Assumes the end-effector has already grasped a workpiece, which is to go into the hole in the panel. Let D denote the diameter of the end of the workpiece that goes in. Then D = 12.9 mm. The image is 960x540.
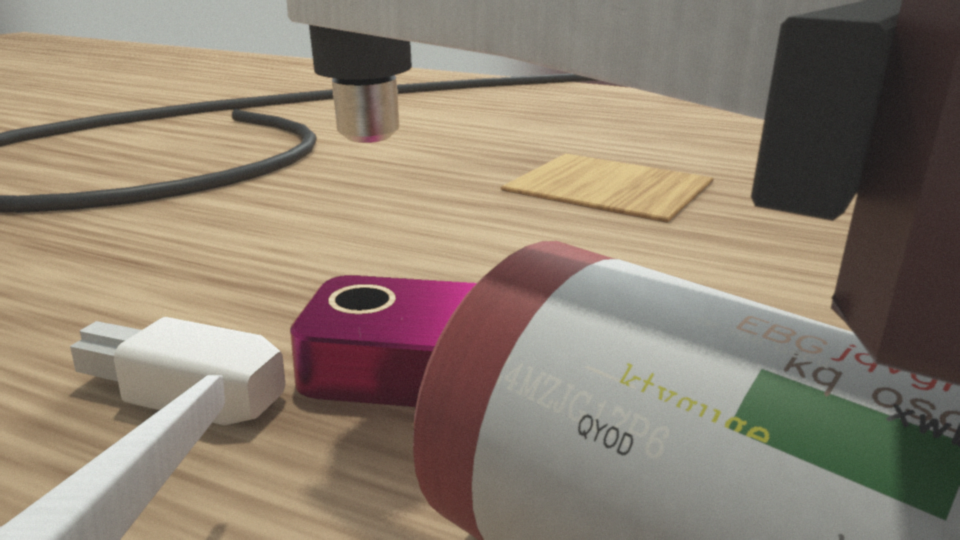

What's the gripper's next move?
Swing the workpiece's top 3° to the right and 3° away from the viewer, pivoting on its tip. Shift the workpiece 3.1 mm to the left and 9.4 mm away from the viewer. Then slide it straight in.
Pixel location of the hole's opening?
x=362, y=298
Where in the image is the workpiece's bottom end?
x=369, y=136
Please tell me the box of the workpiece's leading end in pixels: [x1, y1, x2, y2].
[347, 130, 390, 143]
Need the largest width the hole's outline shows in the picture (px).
55 px
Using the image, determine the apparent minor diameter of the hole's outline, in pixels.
23 px
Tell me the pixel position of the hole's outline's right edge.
x=389, y=297
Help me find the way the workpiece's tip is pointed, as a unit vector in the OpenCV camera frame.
[0.02, 0.89, 0.45]
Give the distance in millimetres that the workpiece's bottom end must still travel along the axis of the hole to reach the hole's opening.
41.8 mm
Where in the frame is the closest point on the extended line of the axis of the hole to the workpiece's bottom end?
x=354, y=126
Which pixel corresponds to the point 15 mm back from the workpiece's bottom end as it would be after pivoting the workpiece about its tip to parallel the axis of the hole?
x=366, y=62
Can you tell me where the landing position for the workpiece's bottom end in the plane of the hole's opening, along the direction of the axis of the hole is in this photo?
x=376, y=315
